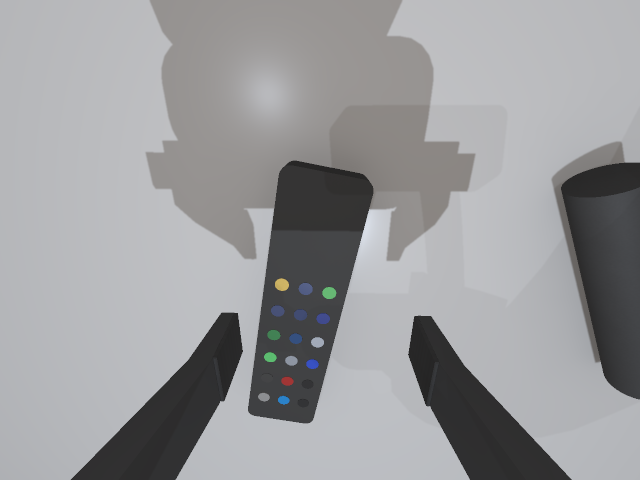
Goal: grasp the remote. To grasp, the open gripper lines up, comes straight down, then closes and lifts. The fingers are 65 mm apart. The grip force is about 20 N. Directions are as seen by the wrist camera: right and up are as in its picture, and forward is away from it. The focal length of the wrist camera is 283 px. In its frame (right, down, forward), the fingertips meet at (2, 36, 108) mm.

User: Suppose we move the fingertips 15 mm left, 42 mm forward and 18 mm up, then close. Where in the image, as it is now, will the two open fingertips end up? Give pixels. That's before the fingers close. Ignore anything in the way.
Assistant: (235, 272) and (357, 274)

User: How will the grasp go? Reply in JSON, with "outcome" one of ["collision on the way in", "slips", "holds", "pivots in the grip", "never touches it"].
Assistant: {"outcome": "holds"}
